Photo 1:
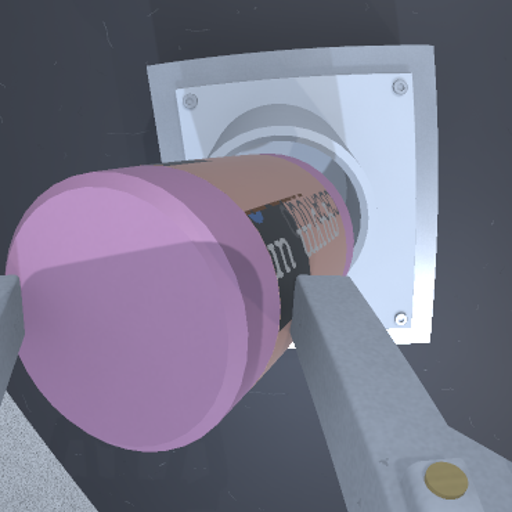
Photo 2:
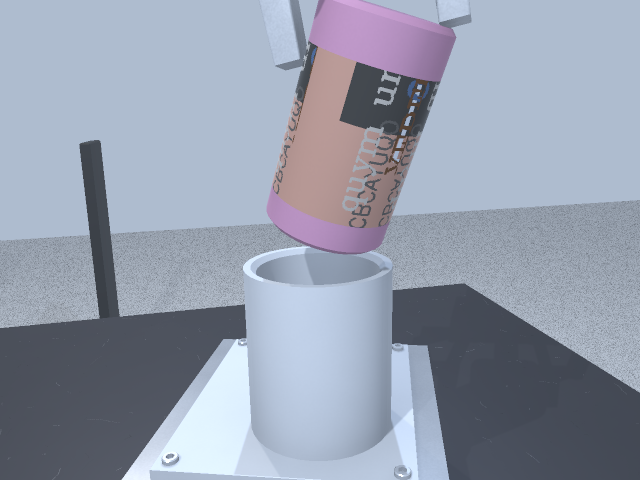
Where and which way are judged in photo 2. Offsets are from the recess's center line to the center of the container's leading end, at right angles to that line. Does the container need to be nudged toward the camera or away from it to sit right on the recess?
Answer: Away from it
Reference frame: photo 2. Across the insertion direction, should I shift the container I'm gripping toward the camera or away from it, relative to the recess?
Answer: I should shift it away from the camera.
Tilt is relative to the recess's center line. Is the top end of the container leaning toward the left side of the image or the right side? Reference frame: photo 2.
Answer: Right side
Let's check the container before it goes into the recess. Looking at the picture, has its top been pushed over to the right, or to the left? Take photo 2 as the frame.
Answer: Right
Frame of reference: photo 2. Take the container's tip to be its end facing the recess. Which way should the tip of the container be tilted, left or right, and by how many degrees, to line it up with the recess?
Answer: Right, 16.4 degrees
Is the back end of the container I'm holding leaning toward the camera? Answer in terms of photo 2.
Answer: Yes.
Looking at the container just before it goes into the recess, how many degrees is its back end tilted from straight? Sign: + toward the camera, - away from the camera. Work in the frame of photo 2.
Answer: +12.7°
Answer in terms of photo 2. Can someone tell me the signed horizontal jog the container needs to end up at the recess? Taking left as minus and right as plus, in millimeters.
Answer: -2.6 mm
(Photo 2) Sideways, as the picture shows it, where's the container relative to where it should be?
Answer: Too far right
